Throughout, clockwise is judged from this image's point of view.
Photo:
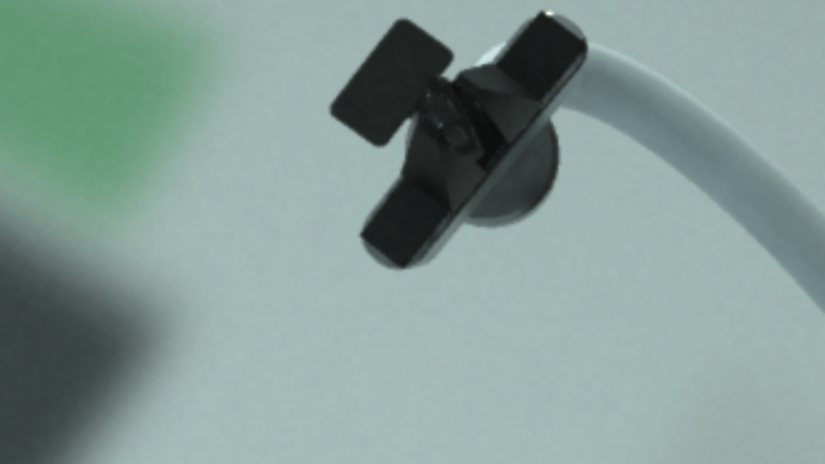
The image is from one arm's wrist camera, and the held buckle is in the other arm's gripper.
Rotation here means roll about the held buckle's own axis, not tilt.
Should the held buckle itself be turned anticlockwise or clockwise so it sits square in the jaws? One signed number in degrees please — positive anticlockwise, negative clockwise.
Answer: 30
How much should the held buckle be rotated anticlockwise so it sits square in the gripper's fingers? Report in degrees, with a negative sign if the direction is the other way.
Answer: 30
